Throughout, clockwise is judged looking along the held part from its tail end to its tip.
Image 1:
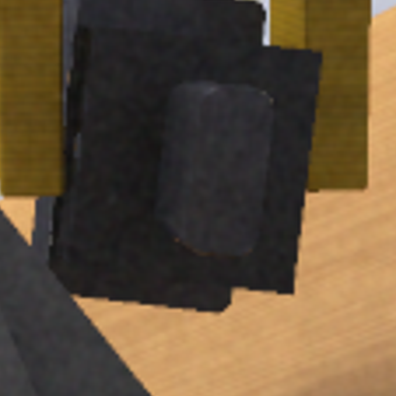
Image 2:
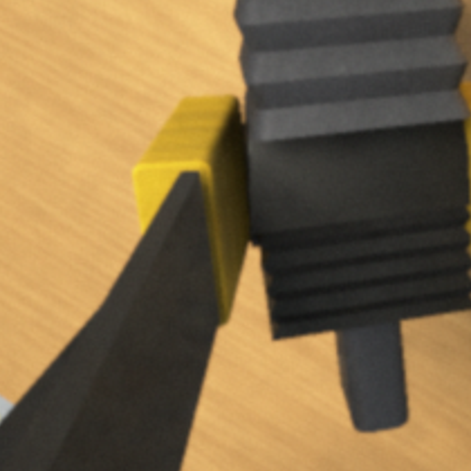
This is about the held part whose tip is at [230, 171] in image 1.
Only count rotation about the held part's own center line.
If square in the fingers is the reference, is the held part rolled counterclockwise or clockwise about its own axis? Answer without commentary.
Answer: Counterclockwise
